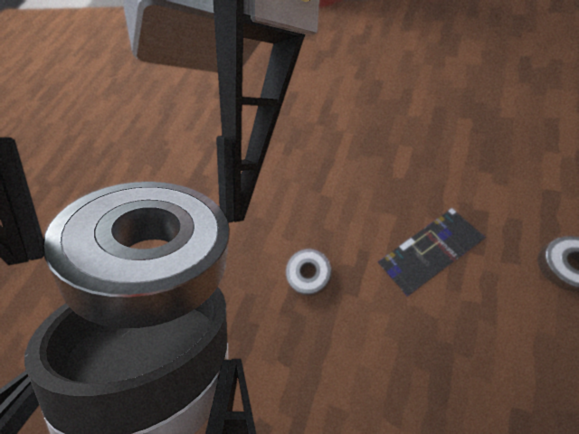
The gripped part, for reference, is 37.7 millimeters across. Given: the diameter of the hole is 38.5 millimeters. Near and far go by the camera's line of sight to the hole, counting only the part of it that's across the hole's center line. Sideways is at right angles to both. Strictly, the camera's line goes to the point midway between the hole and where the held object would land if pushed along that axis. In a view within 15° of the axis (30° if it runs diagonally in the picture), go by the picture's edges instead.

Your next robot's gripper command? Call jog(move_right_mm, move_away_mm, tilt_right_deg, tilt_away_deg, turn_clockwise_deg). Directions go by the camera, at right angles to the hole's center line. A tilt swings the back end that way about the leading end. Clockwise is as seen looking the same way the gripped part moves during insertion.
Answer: jog(-4.8, -0.6, 0, 21, 0)
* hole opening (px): (138, 315)
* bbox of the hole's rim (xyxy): [45, 276, 213, 379]
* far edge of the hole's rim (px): (135, 279)
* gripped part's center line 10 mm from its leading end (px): (148, 231)
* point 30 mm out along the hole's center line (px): (120, 209)
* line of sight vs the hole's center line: 53.9°
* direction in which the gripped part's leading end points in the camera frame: [-0.23, 0.76, 0.61]
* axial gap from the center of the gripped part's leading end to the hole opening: 15.5 mm
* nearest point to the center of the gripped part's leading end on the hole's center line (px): (130, 264)
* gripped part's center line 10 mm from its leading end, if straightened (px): (145, 223)
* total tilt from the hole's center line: 21.1°
